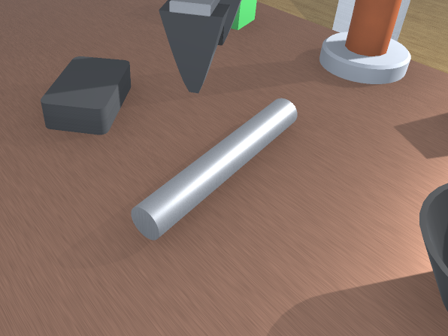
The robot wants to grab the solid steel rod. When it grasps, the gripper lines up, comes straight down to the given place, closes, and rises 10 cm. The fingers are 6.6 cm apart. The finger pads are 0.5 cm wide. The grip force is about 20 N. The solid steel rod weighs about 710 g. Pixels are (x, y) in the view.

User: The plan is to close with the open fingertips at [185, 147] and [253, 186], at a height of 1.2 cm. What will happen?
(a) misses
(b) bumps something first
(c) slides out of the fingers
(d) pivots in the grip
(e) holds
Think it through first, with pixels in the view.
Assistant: Way in: clear.
The fingers overlap it by 1.4 cm from their tips.
Width at the pads: 2.5 cm
Once gripped, the pads press on it head-on.
Weight: about 710 g
Center of mass: [225, 159], 0.9 cm horizontally from the middle of where it's gripped
The pads can hold that.
Answer: e
